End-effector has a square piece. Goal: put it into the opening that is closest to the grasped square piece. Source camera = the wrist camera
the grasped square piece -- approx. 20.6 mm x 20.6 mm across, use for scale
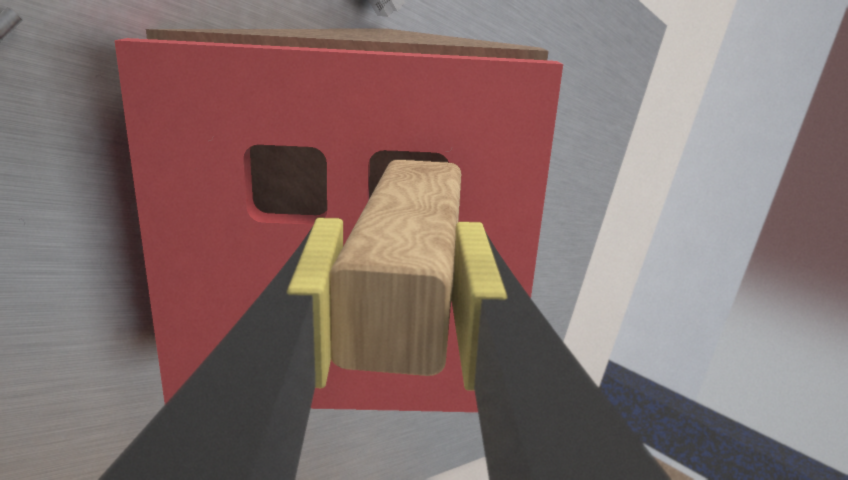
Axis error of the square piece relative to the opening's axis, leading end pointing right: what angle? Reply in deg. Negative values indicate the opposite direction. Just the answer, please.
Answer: +7
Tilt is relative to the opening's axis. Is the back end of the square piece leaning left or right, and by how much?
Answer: Left, 7°
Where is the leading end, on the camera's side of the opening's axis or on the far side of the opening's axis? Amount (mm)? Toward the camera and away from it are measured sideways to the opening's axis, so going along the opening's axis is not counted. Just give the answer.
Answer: 0 mm
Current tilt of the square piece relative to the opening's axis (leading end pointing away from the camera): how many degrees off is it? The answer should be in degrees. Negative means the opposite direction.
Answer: +1
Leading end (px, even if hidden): (422, 196)
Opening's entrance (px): (408, 190)
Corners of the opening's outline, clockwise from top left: (368, 149), (451, 153), (445, 229), (367, 226)
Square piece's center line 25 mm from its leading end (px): (414, 227)
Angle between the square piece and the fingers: 6°
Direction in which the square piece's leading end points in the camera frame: [0.08, -0.37, 0.93]
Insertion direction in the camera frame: [-0.03, -0.39, 0.92]
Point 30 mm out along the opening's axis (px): (409, 228)
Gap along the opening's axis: 7 mm
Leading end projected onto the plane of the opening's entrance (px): (422, 188)
